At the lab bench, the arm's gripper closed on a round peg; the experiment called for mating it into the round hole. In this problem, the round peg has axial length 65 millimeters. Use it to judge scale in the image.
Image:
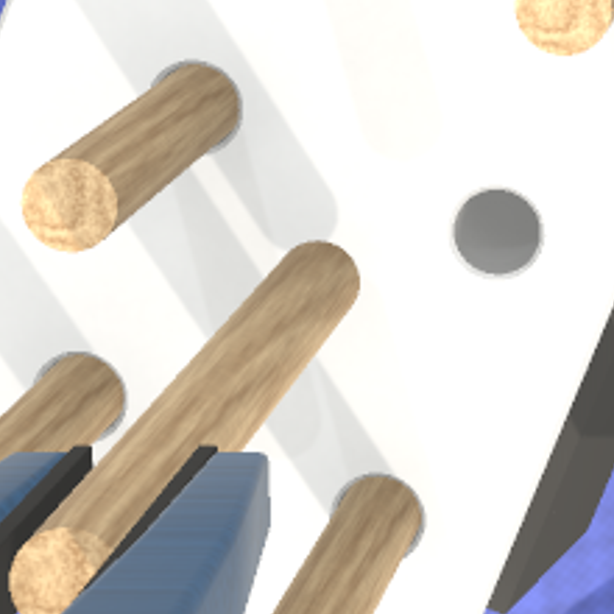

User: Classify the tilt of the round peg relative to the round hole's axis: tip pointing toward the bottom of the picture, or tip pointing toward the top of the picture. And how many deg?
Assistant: 0°
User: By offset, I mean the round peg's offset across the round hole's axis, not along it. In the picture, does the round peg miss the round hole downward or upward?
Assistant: It misses downward in the picture.
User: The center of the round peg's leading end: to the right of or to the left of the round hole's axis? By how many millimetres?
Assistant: left, 12.2 mm
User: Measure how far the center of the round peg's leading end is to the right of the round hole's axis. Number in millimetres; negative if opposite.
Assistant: -12.2
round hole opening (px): [496, 233]
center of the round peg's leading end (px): [318, 281]
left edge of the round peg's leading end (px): [276, 281]
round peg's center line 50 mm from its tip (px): [142, 493]
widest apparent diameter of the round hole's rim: 87 px
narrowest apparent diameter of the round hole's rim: 84 px
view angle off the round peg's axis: 18°
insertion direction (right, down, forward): [0.00, -0.15, 0.99]
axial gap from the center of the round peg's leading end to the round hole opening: 4.9 mm
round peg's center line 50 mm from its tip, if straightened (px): [142, 493]
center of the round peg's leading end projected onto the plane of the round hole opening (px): [331, 265]
